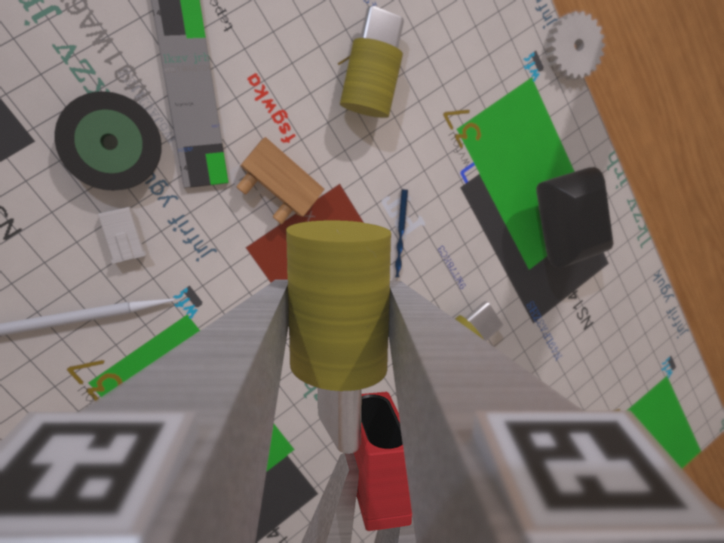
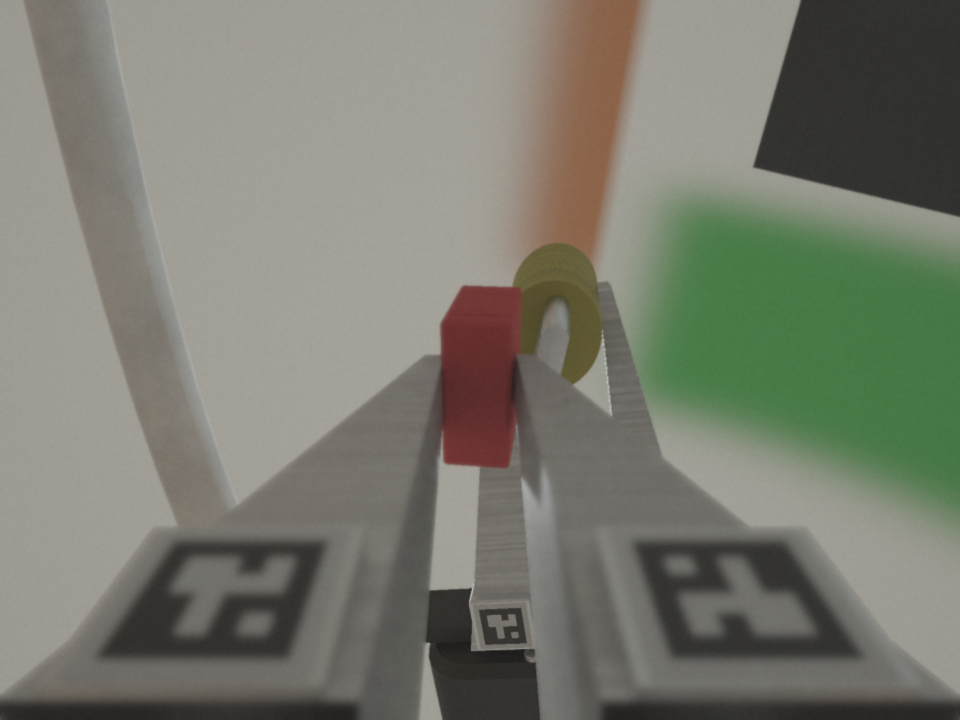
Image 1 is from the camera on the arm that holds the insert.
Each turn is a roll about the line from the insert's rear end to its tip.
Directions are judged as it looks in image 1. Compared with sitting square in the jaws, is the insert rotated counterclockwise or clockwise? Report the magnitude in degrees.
19.1 degrees counterclockwise

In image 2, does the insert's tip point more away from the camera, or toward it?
Toward

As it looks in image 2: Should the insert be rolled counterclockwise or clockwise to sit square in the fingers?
Counterclockwise

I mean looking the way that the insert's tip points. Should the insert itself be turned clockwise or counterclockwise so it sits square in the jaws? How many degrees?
19.1 degrees clockwise
